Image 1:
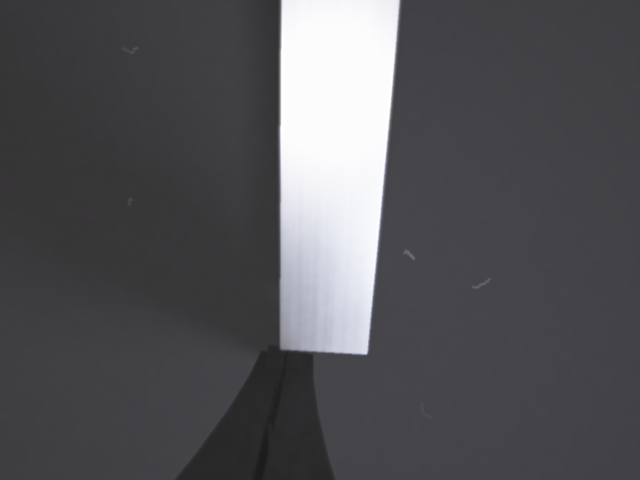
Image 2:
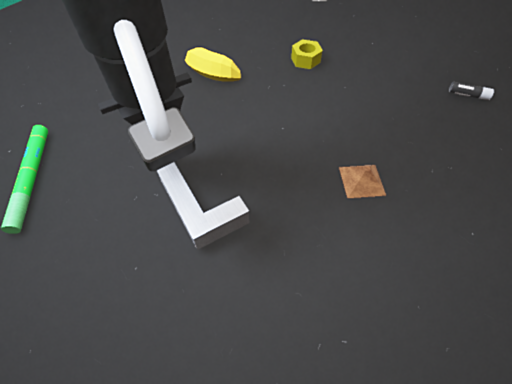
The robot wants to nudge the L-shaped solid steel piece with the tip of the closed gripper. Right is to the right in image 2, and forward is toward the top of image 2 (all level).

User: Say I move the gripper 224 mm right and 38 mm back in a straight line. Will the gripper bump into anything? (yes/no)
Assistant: yes
